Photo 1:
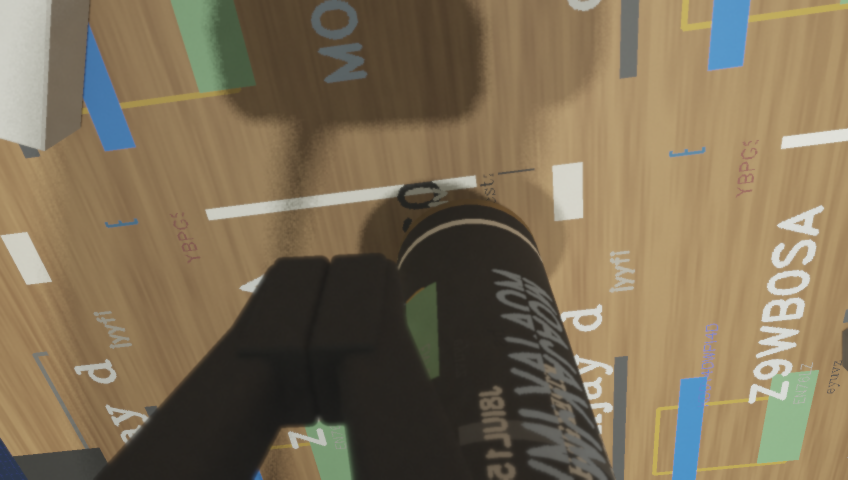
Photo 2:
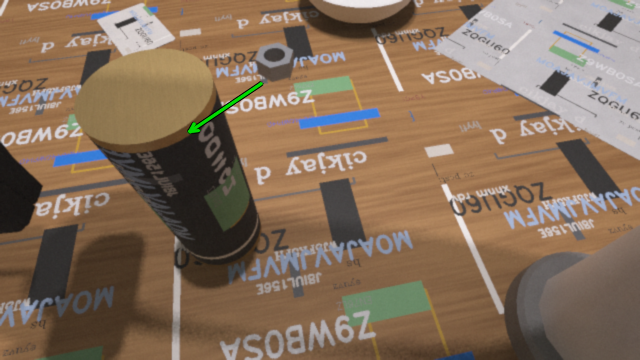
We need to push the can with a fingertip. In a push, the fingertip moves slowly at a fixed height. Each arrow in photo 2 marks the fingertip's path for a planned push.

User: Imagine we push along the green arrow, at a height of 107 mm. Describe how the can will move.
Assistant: It starts to tip over.
